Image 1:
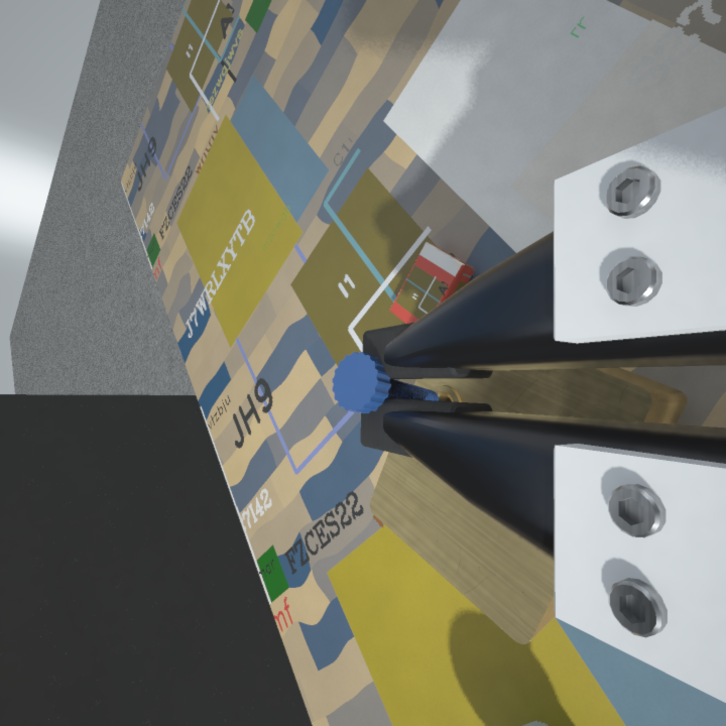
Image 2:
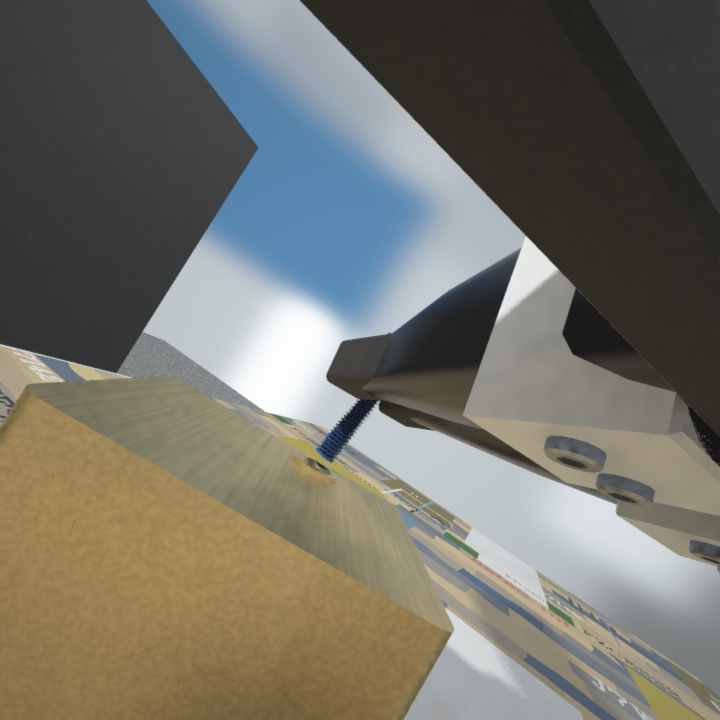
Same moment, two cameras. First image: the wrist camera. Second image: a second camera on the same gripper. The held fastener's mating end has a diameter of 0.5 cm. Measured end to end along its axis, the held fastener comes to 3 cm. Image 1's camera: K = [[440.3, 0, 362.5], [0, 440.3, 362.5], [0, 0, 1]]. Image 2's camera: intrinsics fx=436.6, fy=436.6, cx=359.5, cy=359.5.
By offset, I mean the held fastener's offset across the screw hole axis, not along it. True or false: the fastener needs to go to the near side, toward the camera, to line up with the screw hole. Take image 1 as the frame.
True

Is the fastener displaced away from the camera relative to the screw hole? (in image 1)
Yes

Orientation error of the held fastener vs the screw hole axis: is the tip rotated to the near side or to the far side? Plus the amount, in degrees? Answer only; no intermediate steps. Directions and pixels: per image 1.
4° to the far side

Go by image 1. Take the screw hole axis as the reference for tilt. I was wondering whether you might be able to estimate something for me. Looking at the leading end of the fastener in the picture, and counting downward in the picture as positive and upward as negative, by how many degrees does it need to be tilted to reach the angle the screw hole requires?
-8°

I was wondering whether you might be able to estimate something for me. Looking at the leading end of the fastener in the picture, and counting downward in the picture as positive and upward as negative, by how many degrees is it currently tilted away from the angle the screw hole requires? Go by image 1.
+8°
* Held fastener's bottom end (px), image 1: [430, 400]
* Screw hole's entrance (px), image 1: [441, 406]
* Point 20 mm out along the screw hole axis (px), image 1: [390, 407]
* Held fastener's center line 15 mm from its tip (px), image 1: [396, 391]
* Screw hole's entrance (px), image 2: [316, 465]
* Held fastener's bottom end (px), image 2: [323, 455]
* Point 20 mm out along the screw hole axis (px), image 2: [365, 383]
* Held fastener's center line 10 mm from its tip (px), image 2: [353, 419]
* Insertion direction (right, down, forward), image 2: [-0.51, 0.86, -0.05]
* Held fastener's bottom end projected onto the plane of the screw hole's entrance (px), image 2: [318, 464]
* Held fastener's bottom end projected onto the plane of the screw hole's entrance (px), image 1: [435, 400]
